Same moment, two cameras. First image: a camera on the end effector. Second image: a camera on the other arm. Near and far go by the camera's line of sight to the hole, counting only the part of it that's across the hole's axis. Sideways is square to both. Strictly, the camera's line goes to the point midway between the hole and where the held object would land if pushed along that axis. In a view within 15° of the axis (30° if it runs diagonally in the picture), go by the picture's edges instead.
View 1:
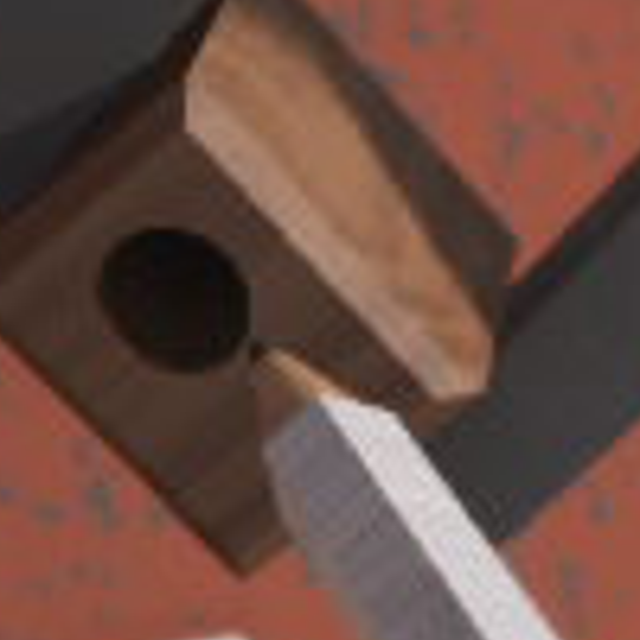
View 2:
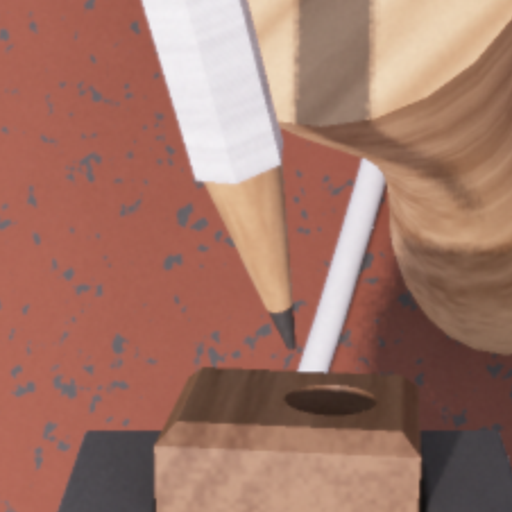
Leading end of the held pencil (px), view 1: x=255, y=344
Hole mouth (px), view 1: x=173, y=302
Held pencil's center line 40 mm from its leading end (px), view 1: x=429, y=604
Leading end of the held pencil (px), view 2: x=291, y=347
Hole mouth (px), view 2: x=330, y=399
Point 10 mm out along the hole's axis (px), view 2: x=333, y=305
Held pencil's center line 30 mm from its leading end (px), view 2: x=210, y=52
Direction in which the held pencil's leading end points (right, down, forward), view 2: [0.22, 0.76, 0.61]
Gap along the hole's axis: 0.0068 m
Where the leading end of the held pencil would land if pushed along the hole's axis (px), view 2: x=290, y=413
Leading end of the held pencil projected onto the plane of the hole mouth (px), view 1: x=270, y=304
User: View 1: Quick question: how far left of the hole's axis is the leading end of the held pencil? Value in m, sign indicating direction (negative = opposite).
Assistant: -0.0053
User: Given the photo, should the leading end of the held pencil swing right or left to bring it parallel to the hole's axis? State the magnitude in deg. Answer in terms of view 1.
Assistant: Right, 18.5 degrees
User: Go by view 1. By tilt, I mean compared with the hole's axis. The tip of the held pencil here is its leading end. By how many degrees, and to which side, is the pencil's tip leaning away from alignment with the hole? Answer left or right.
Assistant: 18.5 degrees, left
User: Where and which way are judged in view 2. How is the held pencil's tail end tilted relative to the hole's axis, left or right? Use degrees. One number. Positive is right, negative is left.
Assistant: -13.6
